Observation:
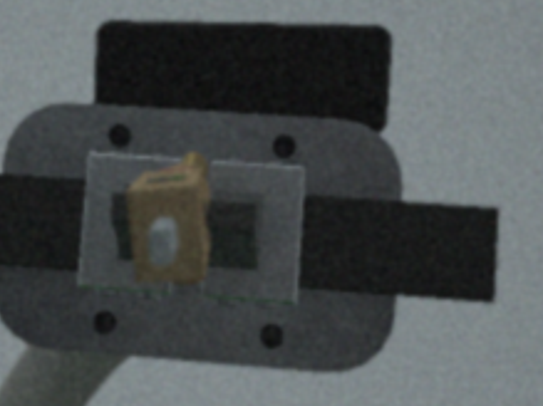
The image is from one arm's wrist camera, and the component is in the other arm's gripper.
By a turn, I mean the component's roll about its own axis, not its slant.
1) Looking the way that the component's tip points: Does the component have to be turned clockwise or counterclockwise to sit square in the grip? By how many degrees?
9 deg counterclockwise
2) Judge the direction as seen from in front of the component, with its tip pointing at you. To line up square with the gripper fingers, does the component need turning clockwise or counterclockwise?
clockwise
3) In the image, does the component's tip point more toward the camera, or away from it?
toward
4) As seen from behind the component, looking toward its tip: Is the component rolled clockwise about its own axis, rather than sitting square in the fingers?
yes
